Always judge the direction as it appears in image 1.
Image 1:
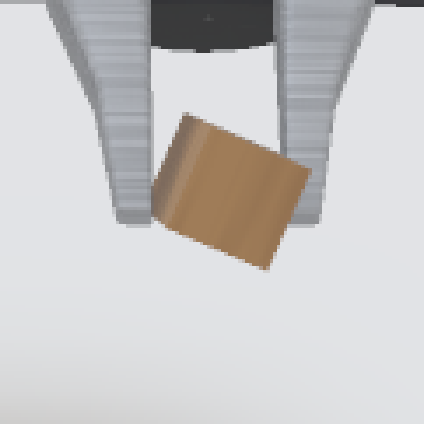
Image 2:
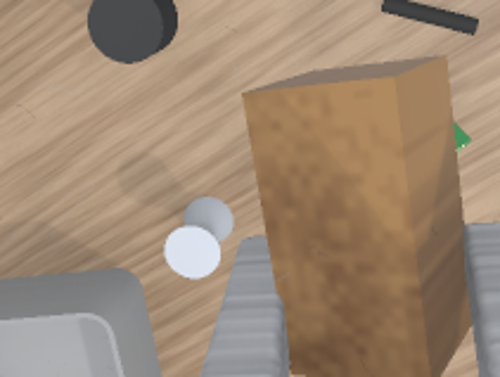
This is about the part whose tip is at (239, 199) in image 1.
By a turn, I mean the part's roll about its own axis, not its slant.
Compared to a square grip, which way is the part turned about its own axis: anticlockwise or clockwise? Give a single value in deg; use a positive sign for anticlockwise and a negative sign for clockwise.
-23
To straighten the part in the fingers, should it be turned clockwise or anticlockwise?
anticlockwise
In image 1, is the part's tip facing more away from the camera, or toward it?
toward
